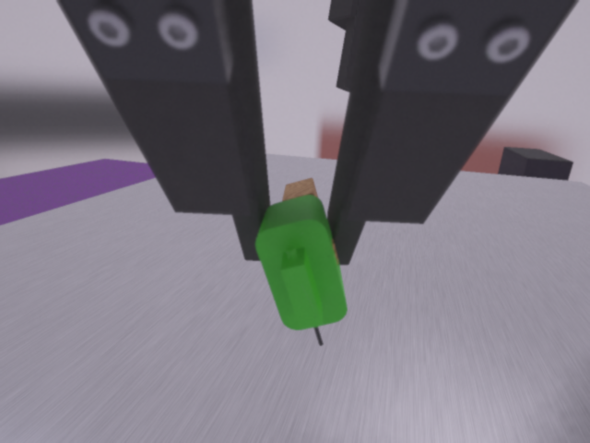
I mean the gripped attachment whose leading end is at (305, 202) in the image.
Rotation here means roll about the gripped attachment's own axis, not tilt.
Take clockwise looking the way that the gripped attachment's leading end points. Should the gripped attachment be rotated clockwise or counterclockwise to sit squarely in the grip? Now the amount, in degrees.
Clockwise, 18°
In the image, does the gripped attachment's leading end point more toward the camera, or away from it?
Away
